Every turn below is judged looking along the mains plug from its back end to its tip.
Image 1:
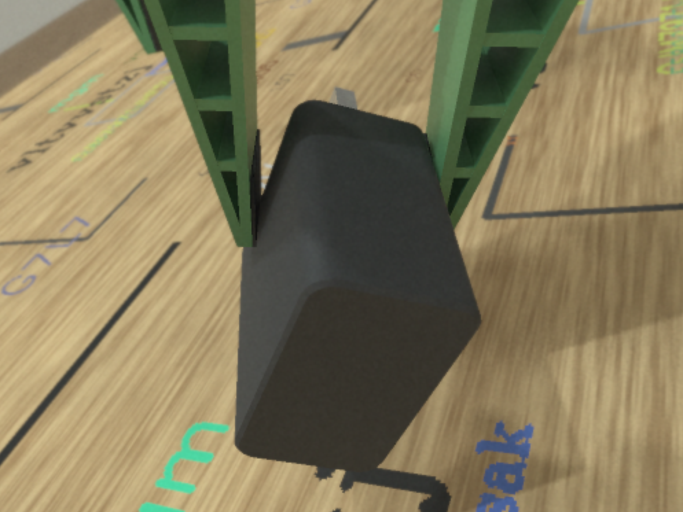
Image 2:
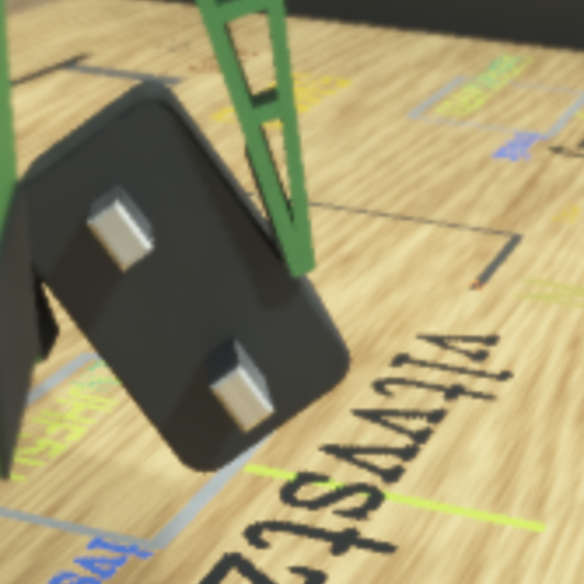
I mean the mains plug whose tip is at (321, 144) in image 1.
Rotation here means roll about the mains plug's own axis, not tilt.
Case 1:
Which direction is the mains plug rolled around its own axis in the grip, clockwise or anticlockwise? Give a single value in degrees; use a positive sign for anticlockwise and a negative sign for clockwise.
-17

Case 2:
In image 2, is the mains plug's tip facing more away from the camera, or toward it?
Toward

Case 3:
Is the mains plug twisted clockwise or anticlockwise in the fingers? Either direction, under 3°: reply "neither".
Clockwise
